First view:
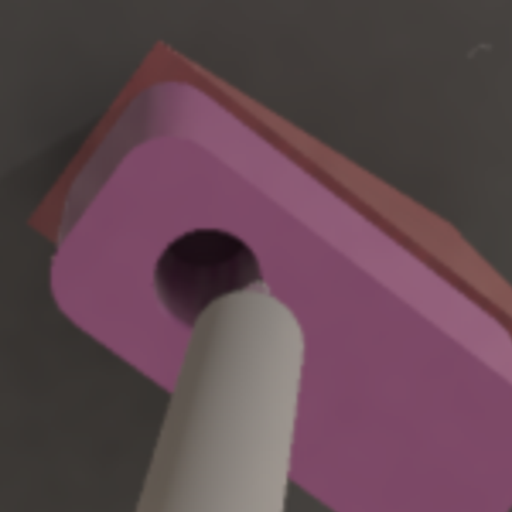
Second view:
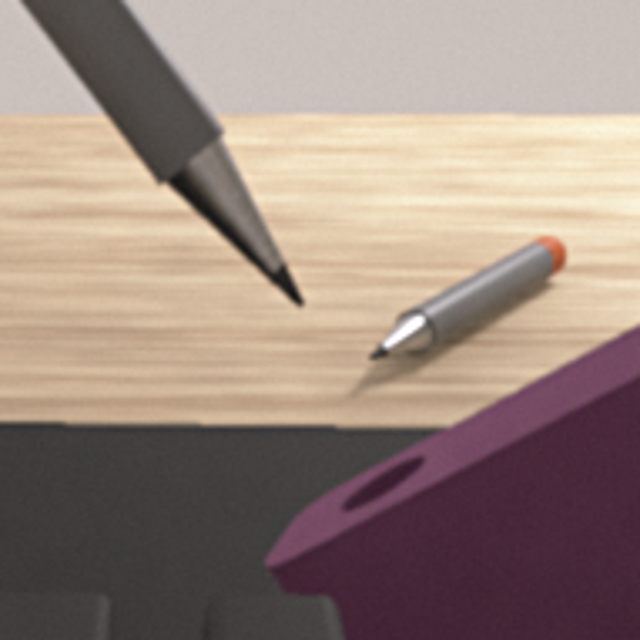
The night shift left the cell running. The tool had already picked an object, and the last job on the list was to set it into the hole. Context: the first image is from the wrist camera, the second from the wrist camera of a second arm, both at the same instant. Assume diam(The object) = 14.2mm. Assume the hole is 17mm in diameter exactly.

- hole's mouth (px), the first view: x=207, y=282
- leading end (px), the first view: x=260, y=284
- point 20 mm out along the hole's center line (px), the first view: x=209, y=320
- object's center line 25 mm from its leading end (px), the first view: x=249, y=335
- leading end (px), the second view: x=302, y=306
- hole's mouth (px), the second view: x=382, y=484
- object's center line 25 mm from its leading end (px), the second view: x=212, y=185
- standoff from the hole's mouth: 31 mm
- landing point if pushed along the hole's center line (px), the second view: x=397, y=461
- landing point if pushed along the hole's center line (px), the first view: x=253, y=227
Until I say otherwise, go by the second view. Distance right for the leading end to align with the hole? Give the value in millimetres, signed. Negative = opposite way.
-4
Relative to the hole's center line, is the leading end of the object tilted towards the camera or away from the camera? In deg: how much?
away, 1°
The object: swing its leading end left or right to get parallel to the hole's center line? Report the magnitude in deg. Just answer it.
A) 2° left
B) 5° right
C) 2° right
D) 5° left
D
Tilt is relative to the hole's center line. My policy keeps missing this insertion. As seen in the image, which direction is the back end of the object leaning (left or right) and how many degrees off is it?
Left, 5 degrees
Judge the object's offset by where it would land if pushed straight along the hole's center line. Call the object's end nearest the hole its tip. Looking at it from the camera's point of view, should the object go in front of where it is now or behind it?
front
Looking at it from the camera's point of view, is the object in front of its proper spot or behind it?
behind
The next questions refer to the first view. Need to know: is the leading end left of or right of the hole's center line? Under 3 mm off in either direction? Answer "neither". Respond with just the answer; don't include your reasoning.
right
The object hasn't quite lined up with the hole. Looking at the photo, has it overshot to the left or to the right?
It has overshot to the right.
